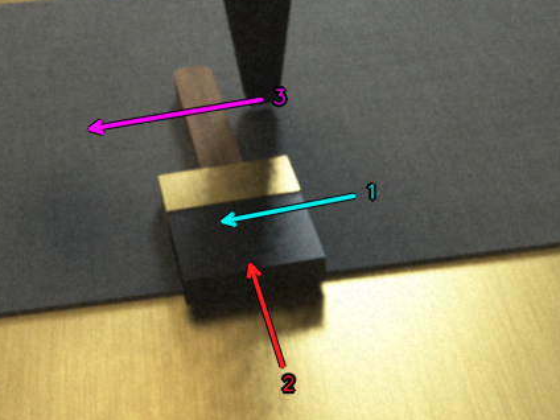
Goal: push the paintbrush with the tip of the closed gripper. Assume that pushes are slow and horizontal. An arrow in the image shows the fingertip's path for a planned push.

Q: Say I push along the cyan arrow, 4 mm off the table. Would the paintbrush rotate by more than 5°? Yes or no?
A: Yes
